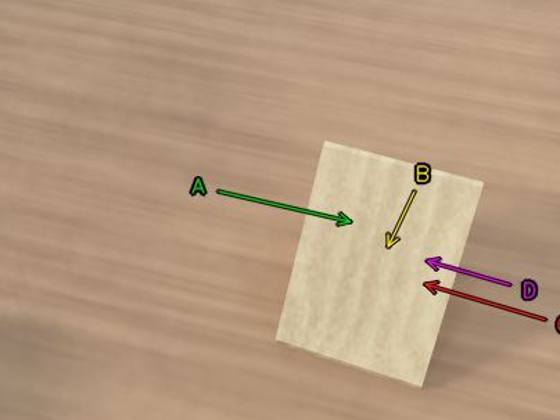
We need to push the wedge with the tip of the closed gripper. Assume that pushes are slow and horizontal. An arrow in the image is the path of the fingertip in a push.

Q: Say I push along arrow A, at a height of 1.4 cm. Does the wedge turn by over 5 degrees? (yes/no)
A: yes

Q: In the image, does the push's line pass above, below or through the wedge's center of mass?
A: Above it

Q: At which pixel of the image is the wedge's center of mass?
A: [379, 258]

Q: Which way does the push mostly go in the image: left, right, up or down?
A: right

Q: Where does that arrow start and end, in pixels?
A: From [218, 191] to [349, 221]
